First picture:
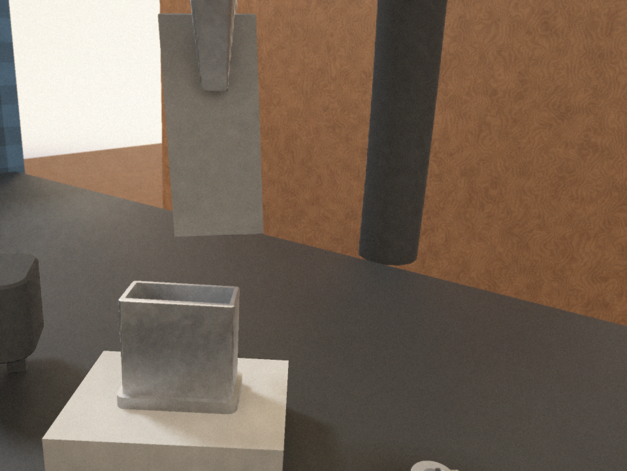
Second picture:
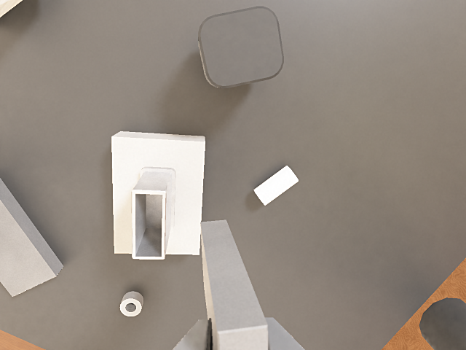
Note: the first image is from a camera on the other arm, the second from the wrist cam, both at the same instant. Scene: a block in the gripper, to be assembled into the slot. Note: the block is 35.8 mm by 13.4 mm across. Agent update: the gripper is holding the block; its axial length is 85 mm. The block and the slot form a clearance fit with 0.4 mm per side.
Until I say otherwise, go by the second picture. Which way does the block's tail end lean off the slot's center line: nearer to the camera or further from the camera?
nearer
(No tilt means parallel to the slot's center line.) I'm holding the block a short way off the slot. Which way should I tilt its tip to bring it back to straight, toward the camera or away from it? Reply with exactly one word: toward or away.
toward
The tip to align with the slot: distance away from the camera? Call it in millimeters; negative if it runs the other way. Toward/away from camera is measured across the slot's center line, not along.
-5.8
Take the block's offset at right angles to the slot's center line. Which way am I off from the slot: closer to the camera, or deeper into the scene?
Deeper into the scene.
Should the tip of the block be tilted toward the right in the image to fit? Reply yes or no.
yes
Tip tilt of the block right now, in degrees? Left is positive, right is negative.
+2.4°
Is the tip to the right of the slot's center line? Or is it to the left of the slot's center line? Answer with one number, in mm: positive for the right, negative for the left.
36.2
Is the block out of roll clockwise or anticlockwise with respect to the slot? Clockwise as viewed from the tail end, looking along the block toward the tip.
anticlockwise
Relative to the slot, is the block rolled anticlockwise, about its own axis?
yes
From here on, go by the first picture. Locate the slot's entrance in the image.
[181, 292]
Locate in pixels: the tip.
[220, 232]
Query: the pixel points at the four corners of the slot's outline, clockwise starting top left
[136, 282], [234, 287], [229, 303], [124, 298]
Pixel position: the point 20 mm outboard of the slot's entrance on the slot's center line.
[181, 240]
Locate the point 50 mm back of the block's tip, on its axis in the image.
[213, 109]
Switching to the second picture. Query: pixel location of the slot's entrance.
[148, 226]
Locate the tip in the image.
[214, 253]
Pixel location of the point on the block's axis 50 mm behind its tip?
[227, 310]
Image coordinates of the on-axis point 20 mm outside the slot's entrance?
[142, 243]
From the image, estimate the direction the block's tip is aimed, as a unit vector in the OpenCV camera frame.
[-0.15, -0.20, 0.97]
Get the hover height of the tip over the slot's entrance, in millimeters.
12.5 mm
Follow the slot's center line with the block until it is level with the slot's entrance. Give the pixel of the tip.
[213, 242]
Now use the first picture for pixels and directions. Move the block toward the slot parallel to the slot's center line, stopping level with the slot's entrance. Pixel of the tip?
[219, 260]
